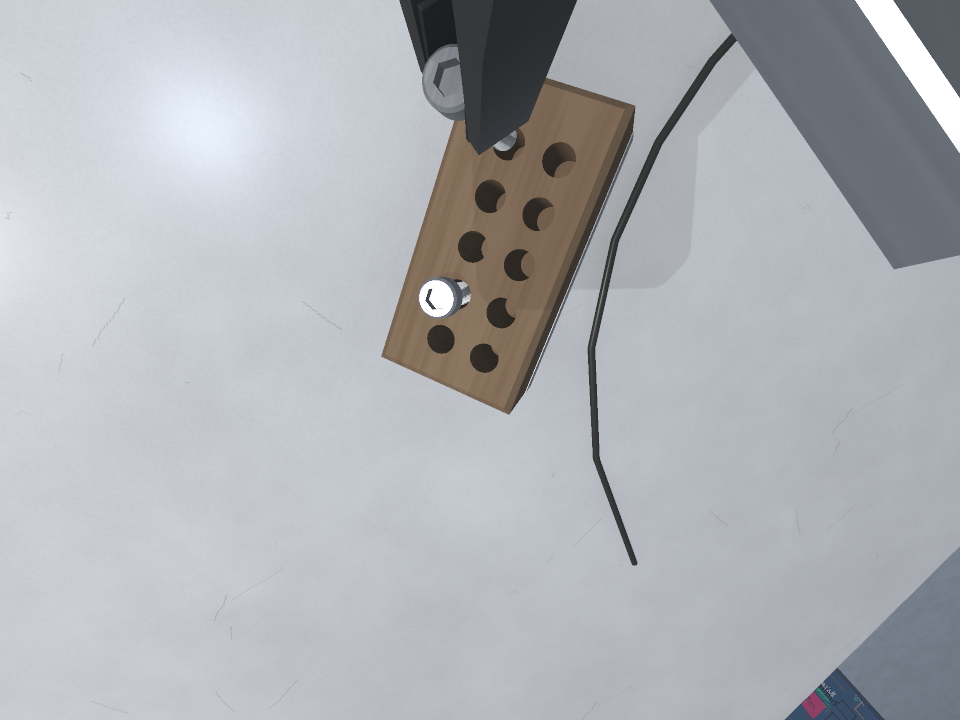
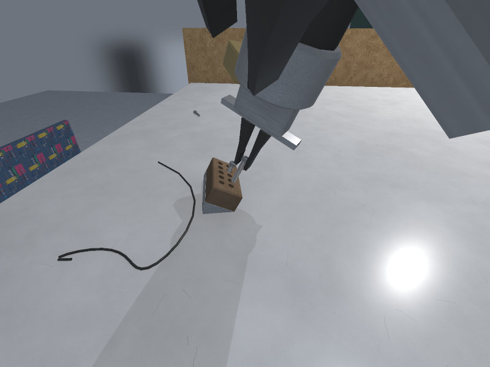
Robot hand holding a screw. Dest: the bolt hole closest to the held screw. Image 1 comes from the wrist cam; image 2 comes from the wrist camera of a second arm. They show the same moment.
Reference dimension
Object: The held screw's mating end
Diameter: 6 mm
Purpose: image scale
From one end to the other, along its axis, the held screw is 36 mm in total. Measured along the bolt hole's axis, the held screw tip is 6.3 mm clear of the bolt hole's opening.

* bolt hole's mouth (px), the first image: [508, 142]
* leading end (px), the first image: [503, 137]
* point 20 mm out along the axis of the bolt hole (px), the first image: [485, 118]
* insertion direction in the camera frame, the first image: [0.27, -0.19, 0.94]
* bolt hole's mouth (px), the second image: [231, 185]
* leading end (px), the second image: [233, 181]
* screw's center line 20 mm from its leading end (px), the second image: [240, 168]
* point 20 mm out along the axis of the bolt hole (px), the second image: [238, 172]
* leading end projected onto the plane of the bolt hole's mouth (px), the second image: [230, 185]
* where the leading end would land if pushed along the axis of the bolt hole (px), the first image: [509, 143]
